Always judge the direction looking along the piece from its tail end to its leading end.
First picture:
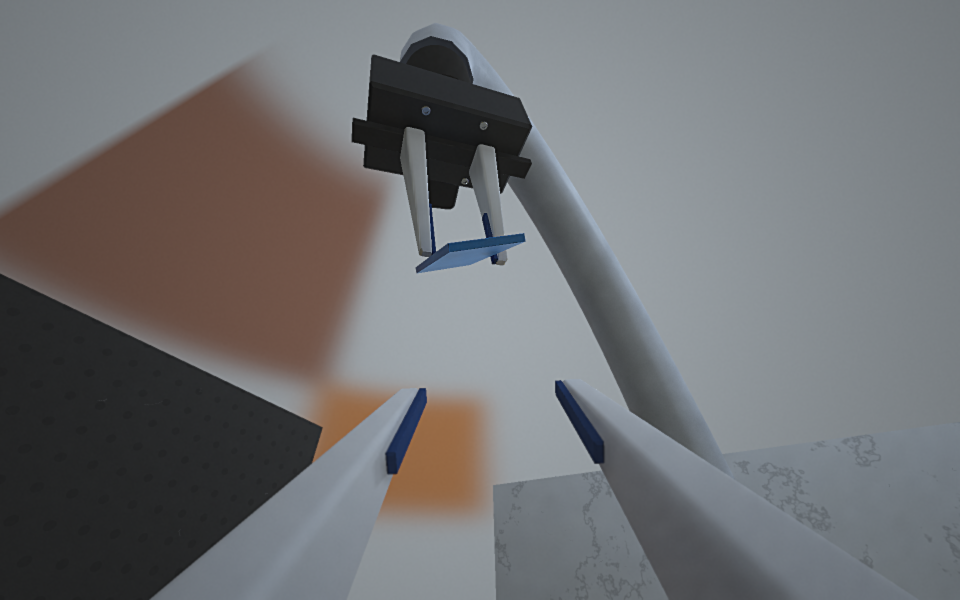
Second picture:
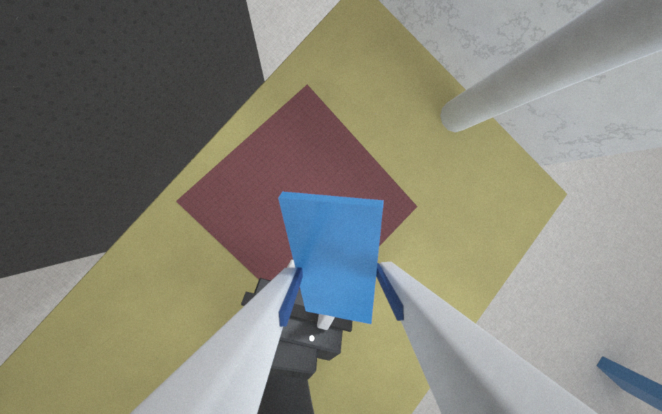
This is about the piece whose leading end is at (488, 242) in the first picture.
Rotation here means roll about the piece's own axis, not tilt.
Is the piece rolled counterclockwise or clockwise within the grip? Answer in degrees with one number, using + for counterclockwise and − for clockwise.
-14.5
